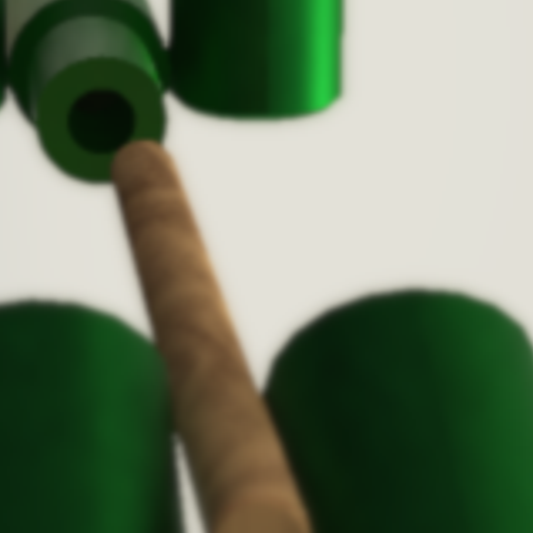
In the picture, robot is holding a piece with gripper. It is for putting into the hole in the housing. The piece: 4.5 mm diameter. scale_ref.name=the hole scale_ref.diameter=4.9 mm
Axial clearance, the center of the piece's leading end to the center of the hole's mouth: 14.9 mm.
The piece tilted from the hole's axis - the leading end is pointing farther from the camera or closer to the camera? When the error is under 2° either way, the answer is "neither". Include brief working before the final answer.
If it were straight, the piece would be seen about 17° from end-on
It's seen about 16° from end-on
Its rear end leans 17 - 16 = 1° closer to the camera, so its leading end points farther from the camera
Answer: neither

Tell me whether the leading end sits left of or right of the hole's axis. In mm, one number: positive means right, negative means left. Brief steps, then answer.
Leading end at [143, 172], hole at [101, 121]
Gap along the axis ≈ 14.9 mm
Pushed straight in, it lands at [126, 114]
Its miss has a component of 26.1 px right
Scale that way ≈ 14.04 px/mm
Offset = 26.1 / 14.04 = 1.9 mm
Answer: 1.9
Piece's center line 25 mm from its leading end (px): [181, 293]
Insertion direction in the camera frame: [0.00, -0.24, 0.97]
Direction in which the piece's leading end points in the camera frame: [0.00, -0.23, 0.97]
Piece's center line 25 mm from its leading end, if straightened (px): [179, 296]
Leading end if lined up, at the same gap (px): [116, 179]
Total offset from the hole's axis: 1.9 mm
